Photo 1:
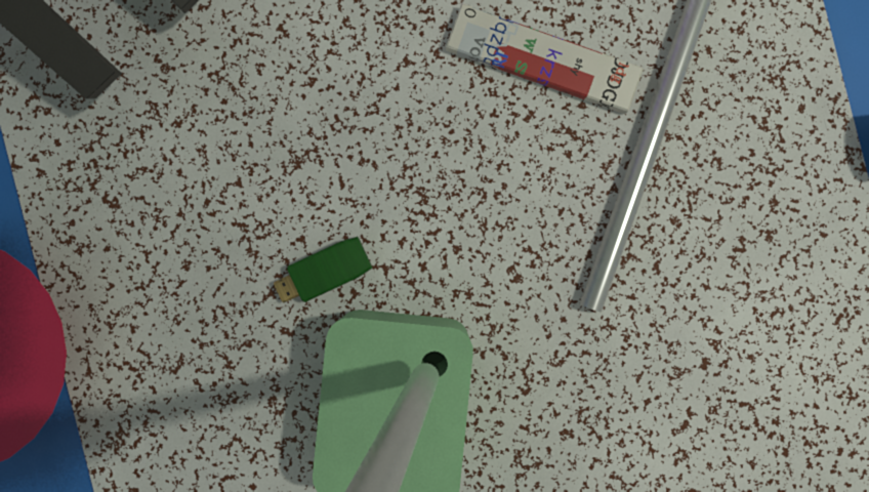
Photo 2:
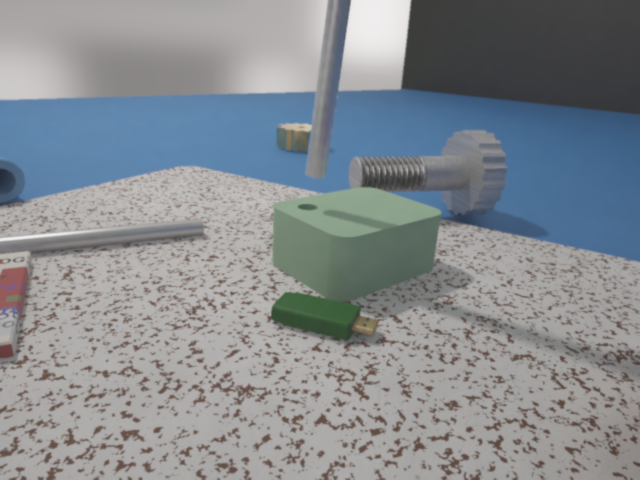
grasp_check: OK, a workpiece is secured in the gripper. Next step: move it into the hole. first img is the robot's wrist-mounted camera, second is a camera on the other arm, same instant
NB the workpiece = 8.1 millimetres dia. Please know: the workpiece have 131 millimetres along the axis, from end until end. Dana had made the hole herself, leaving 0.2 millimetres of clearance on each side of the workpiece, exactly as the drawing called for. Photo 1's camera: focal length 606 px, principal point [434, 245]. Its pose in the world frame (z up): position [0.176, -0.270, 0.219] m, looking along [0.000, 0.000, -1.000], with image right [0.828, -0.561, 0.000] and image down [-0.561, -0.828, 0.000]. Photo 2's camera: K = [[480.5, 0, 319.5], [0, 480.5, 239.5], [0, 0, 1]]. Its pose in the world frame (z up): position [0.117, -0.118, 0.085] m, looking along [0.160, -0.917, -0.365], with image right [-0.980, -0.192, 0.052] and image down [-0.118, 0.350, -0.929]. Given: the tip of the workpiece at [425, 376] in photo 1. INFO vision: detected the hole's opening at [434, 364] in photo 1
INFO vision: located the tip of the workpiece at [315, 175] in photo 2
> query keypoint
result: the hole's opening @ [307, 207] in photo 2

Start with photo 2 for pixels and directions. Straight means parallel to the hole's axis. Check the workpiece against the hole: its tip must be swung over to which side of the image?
Right
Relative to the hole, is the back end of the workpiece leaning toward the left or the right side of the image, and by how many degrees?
Toward the right side, 5 degrees
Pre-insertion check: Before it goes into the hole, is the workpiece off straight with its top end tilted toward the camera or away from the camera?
Its top end is tilted 3° toward the camera.
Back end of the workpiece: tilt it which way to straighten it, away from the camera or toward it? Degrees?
Away from the camera, 3°
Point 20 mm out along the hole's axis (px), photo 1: [434, 378]
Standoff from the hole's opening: 14 mm
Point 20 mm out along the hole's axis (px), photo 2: [309, 158]
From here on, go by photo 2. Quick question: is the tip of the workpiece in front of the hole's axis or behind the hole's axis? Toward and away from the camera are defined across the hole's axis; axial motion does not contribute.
In front
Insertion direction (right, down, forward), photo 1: [0.00, 0.00, 1.00]
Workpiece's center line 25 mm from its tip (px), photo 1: [414, 400]
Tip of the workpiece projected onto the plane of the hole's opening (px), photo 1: [426, 367]
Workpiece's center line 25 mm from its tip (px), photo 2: [324, 110]
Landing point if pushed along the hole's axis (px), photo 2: [313, 208]
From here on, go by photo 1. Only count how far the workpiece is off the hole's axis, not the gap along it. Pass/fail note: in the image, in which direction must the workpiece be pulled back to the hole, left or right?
Right
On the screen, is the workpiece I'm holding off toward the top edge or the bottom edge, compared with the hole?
bottom
